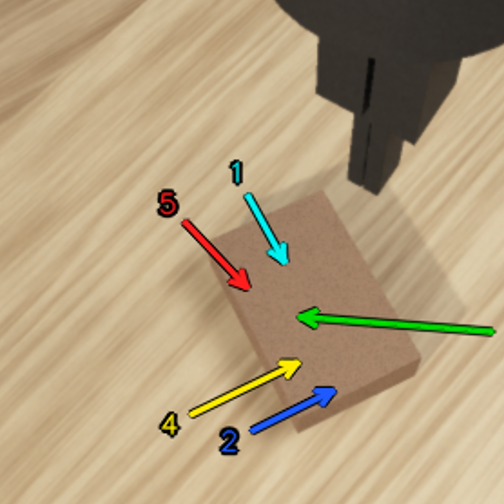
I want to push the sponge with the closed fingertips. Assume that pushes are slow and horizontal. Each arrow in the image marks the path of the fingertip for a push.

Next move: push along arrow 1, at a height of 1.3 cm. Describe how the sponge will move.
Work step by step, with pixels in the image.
The push goes from (248, 195) to (284, 261).
In the image, it goes mostly down.
The center of mass is at (310, 308).
The push's line passes through the center of mass.
Pushing down, through the center of mass, slides it with almost no turn.
Answer: It slides along with almost no turn.
